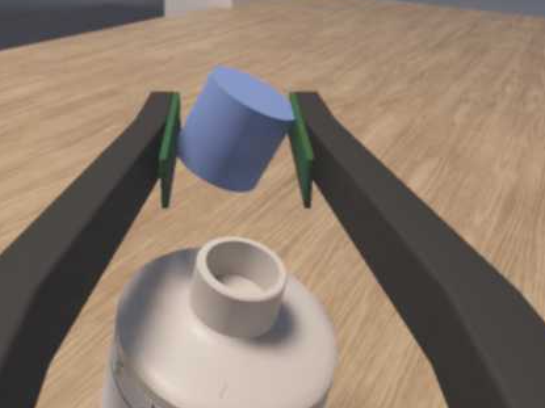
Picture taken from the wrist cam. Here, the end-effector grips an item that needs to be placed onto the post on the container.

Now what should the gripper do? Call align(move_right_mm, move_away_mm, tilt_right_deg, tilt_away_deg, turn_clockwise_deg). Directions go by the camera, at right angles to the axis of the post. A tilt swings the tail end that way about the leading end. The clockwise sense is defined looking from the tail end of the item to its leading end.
align(12.8, -34.4, -15, -3, 0)
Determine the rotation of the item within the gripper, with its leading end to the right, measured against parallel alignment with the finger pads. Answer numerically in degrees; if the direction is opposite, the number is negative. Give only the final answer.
-26.6
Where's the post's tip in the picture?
(242, 265)
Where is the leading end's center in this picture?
(215, 162)
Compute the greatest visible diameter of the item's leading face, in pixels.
92
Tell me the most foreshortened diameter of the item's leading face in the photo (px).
40
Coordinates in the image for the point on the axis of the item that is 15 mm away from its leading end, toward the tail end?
(239, 120)
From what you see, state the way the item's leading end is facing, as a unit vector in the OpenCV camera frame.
[-0.45, 0.84, 0.30]
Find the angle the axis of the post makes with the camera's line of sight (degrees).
52.0
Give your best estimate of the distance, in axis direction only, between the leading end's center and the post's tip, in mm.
5.2
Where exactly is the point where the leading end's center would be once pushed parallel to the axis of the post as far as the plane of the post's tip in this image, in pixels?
(212, 178)
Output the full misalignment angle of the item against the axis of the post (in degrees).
15.2
